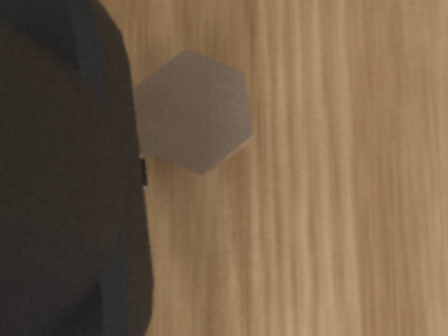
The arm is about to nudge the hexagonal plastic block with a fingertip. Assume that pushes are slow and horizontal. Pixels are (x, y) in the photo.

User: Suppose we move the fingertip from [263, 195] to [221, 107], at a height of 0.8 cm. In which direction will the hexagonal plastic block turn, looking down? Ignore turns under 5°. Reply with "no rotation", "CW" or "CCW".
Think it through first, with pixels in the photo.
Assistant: In the photo, it goes mostly up.
The center of mass is at [199, 116].
The push's line passes right of the center of mass.
Pushing up, right of the center of mass, turns it counterclockwise.
Answer: CCW
